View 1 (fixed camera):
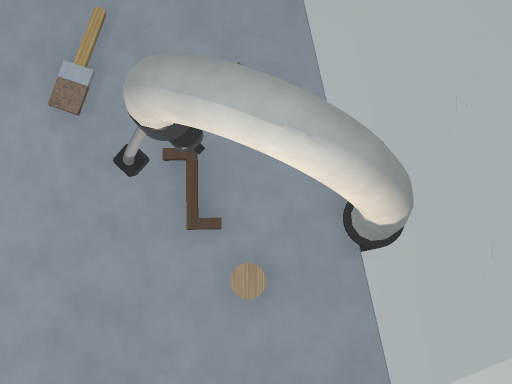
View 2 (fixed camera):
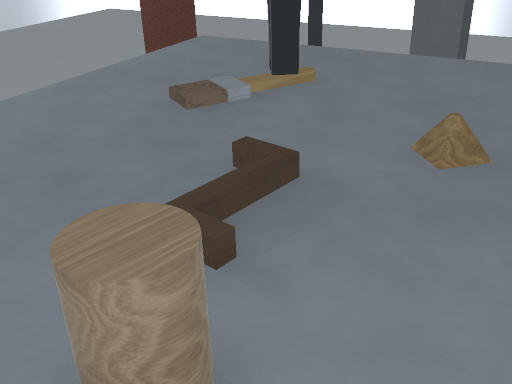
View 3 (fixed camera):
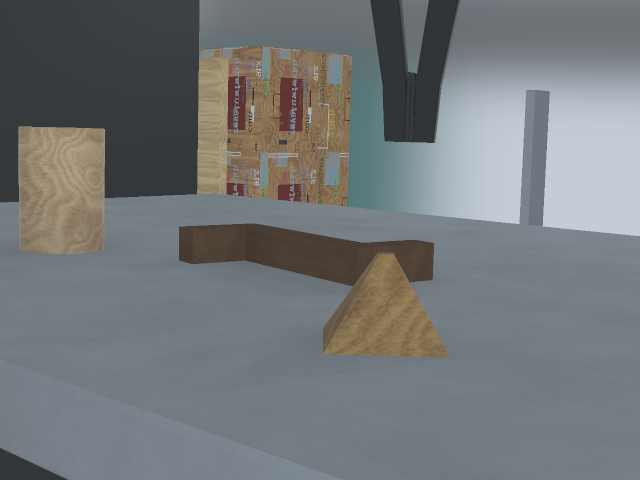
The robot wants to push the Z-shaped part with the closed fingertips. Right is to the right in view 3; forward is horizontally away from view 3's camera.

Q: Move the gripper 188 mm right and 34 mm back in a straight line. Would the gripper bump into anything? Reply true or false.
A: false
